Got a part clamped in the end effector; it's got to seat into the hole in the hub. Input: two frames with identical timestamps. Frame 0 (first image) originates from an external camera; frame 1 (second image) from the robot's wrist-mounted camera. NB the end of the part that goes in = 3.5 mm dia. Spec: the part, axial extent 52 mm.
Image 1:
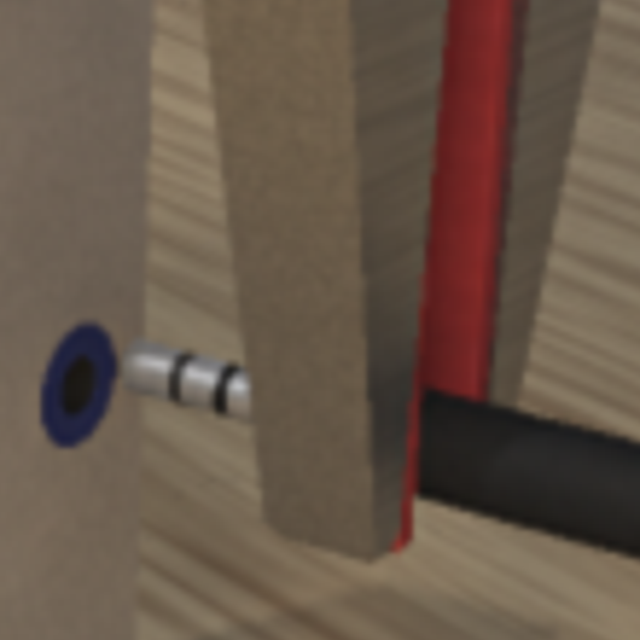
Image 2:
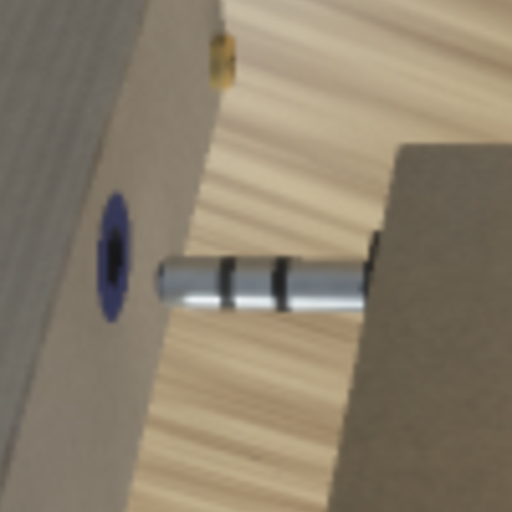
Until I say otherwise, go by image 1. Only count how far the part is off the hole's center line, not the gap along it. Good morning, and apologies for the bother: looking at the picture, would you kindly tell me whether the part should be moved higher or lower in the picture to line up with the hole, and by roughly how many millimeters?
Lower, by 2.3 mm
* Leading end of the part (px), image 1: (128, 363)
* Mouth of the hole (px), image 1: (78, 385)
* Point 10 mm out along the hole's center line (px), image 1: (202, 418)
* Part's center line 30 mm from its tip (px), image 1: (536, 473)
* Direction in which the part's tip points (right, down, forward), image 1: [-0.76, -0.19, 0.62]
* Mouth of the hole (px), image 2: (114, 257)
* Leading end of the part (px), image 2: (160, 280)
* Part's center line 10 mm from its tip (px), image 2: (311, 284)
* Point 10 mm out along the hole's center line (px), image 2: (260, 265)
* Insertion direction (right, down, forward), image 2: [-1.00, -0.03, -0.02]
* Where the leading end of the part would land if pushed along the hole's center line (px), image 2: (105, 277)
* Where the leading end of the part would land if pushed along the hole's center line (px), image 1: (83, 351)
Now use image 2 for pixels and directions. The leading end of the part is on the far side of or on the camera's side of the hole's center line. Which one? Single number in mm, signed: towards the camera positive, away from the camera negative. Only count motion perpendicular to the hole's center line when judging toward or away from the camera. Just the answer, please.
1.9
